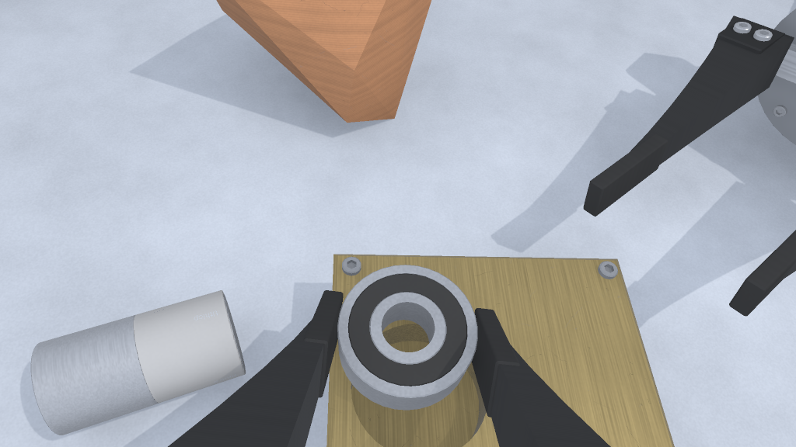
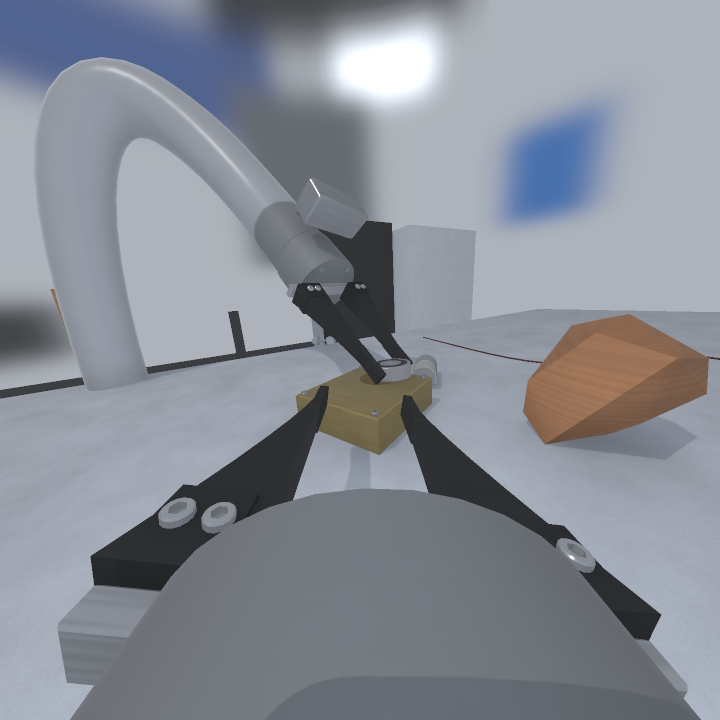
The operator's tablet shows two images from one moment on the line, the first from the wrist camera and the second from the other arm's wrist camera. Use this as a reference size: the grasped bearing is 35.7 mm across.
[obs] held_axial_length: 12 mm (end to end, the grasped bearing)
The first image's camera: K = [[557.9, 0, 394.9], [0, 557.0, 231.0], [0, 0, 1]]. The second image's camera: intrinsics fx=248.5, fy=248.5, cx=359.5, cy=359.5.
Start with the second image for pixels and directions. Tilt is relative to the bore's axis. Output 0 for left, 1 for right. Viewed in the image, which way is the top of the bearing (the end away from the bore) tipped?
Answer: 0
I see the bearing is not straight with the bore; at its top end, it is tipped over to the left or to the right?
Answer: It is tipped to the left.
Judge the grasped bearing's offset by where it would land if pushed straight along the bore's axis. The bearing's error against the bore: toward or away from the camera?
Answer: Toward
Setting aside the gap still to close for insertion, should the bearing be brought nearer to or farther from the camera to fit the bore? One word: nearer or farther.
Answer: farther
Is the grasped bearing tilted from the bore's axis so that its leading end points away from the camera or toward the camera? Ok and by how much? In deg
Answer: Toward, 3°
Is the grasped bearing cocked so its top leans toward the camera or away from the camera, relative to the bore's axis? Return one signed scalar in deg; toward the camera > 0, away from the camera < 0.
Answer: -3
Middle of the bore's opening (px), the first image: [420, 386]
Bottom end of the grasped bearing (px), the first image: [404, 343]
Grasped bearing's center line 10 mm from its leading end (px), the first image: [407, 329]
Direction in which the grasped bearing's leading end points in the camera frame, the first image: [-0.07, 0.52, 0.85]
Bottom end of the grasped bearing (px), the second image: [391, 375]
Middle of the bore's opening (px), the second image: [378, 377]
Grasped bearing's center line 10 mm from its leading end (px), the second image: [390, 365]
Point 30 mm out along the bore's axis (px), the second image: [377, 346]
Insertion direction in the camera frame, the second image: [0.07, 0.96, 0.26]
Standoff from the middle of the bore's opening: 3 mm
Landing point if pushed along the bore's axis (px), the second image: [391, 378]
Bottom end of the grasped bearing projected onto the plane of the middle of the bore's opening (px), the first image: [403, 347]
